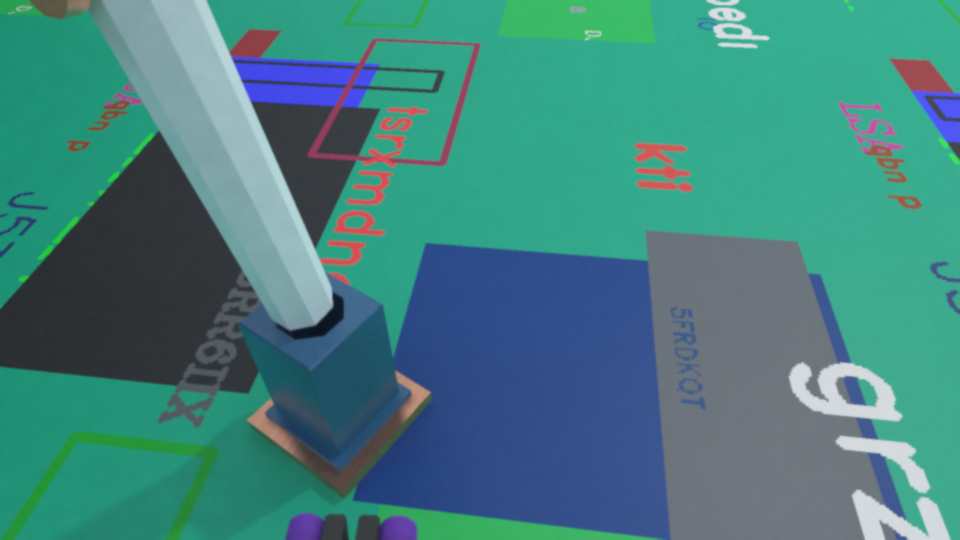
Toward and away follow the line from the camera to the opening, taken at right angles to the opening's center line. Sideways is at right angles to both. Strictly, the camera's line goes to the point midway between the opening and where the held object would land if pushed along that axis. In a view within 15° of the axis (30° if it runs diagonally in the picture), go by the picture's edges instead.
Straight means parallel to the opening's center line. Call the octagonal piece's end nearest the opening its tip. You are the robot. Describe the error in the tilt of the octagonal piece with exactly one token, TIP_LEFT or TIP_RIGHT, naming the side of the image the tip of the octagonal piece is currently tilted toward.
TIP_RIGHT

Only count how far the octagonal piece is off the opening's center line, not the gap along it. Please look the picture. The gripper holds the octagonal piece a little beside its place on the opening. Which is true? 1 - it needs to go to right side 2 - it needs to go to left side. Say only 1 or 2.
1

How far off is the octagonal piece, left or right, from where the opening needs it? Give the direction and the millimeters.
1 mm left

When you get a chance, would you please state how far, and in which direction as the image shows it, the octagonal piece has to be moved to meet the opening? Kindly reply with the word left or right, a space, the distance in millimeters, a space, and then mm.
right 1 mm

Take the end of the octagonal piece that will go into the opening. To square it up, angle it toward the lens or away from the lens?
Toward the lens

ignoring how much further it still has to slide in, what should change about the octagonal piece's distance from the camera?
make it closer

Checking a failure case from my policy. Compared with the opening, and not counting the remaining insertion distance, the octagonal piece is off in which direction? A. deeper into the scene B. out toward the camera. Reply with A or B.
A
